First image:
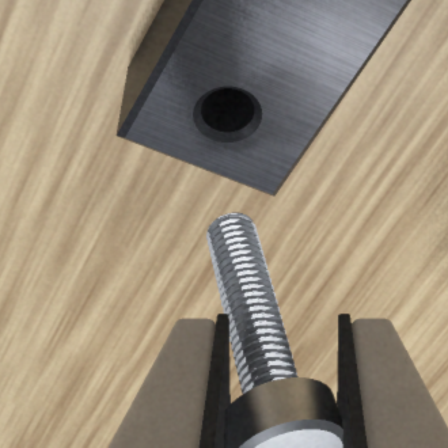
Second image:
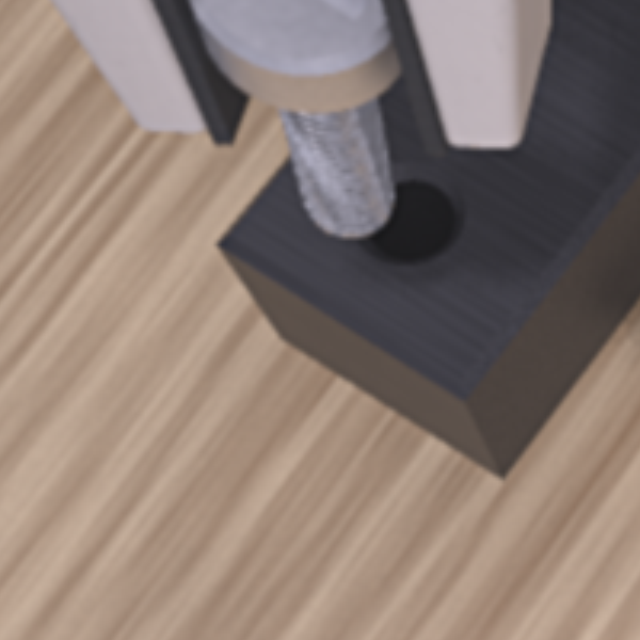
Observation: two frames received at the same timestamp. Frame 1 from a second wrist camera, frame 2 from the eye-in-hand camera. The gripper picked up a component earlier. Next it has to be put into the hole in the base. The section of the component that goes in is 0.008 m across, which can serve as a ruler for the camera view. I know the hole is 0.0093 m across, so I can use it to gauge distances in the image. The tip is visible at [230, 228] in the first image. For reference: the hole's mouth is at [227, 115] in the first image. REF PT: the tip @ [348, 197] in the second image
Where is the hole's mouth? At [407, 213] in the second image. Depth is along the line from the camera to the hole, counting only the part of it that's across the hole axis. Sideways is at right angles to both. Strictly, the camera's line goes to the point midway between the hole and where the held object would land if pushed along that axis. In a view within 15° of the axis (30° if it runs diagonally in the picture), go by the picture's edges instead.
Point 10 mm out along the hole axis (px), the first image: [228, 151]
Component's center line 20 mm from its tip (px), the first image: [257, 335]
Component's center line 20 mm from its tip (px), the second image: [325, 93]
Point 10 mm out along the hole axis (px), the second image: [384, 161]
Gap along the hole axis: 18 mm
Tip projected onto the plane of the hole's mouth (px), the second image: [396, 291]
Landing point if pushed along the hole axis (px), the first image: [229, 155]
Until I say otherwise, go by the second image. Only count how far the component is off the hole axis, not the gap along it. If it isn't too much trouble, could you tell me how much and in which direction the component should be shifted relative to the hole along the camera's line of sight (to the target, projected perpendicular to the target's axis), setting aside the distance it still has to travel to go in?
8 mm away from the camera
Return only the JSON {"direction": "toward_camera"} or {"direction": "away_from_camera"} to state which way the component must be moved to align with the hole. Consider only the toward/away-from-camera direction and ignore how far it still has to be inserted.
{"direction": "away_from_camera"}
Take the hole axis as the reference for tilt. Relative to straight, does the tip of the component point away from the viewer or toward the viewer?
away
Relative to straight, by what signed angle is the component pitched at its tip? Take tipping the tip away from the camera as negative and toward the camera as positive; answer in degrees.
-10°
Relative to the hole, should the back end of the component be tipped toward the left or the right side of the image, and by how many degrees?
Toward the left side, 6 degrees
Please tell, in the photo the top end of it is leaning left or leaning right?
right
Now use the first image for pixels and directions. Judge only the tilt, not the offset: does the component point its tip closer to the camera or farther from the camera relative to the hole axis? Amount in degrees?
5° closer
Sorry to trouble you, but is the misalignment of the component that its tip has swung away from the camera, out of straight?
No
